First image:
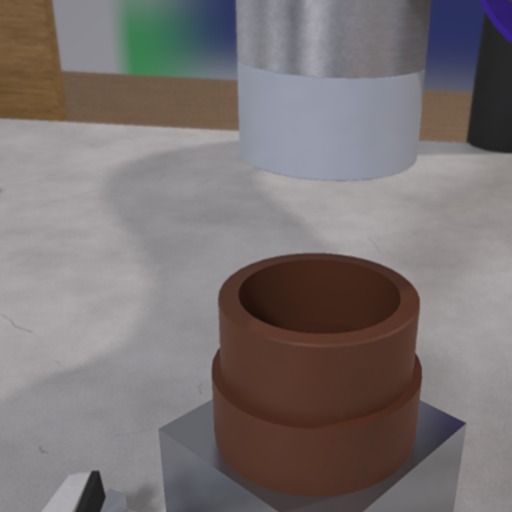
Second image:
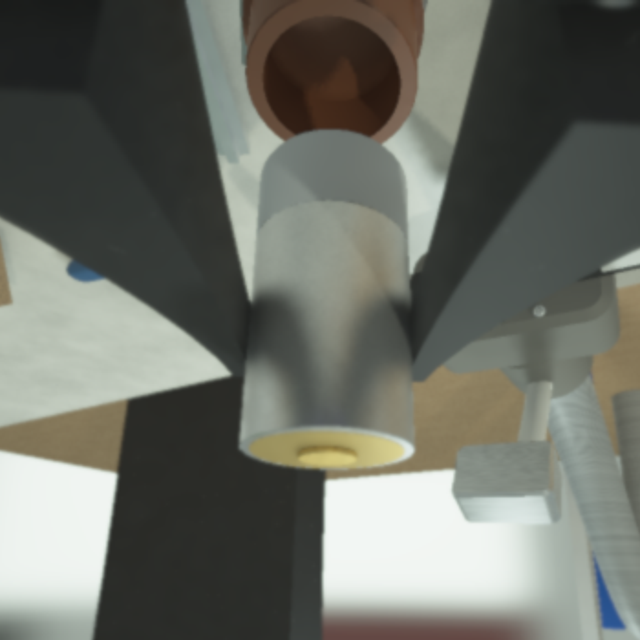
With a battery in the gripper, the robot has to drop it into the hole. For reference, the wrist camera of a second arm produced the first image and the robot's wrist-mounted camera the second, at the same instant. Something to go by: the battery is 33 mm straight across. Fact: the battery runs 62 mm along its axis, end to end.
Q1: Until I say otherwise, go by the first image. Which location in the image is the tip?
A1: (328,154)

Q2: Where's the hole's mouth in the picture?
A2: (319,292)

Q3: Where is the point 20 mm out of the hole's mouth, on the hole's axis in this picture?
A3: (322,201)

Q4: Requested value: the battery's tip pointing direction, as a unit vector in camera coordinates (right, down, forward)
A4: [-0.05, 0.89, 0.45]

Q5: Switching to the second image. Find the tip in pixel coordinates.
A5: (334,190)

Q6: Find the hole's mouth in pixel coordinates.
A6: (332,90)

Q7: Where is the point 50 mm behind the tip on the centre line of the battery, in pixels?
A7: (329,398)

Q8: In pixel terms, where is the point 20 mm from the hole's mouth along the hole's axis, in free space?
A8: (330,156)

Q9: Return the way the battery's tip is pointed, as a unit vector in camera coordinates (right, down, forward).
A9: [0.01, -0.96, 0.28]

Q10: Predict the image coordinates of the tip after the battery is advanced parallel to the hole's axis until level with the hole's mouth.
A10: (336,90)

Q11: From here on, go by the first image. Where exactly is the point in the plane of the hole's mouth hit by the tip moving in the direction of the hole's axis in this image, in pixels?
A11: (323,294)

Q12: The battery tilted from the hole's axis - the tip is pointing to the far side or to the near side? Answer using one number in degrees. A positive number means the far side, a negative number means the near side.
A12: 0.0
